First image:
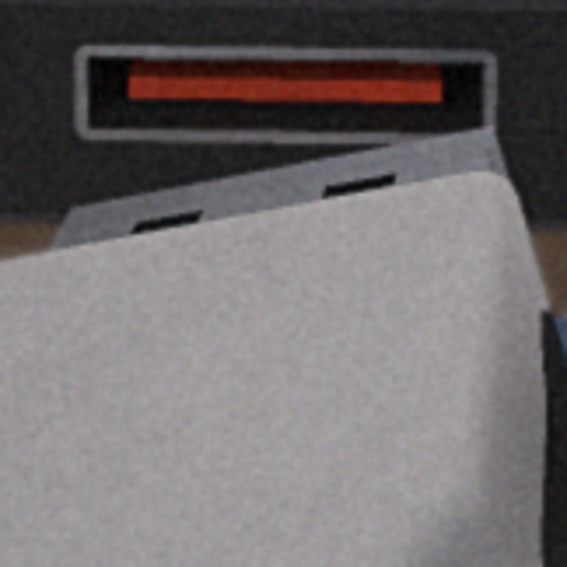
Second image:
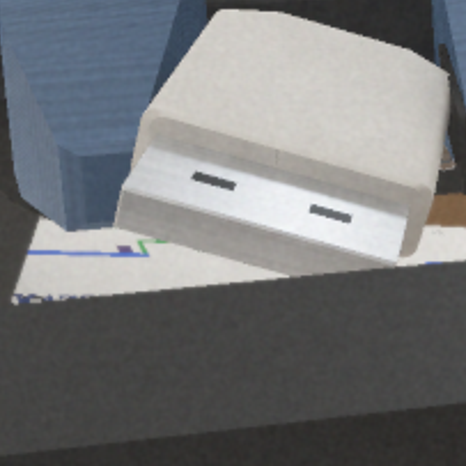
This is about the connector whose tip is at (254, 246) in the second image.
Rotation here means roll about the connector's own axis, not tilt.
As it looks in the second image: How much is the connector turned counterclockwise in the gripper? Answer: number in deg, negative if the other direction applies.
-18
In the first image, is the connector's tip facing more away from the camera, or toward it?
Away
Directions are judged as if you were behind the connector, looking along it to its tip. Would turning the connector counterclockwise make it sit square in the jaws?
No
